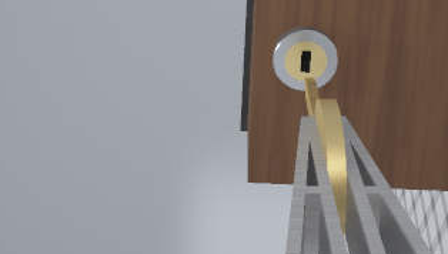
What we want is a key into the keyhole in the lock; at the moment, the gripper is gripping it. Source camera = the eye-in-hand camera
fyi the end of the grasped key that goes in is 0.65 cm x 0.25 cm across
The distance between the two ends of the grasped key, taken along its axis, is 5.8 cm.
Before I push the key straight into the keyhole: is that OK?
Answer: Not yet. Turn the key 3° clockwise, as seen from its rear end. Then push it straight in.
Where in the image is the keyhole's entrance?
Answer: (305, 61)
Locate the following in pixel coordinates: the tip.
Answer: (309, 80)
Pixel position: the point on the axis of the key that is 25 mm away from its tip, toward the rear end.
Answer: (318, 124)
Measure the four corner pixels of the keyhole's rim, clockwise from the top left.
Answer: (301, 50), (311, 50), (309, 72), (300, 72)
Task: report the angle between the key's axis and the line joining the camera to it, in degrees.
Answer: 24
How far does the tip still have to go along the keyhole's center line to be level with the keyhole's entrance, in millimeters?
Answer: 13 mm
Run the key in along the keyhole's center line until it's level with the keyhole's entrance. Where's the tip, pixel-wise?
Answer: (305, 61)
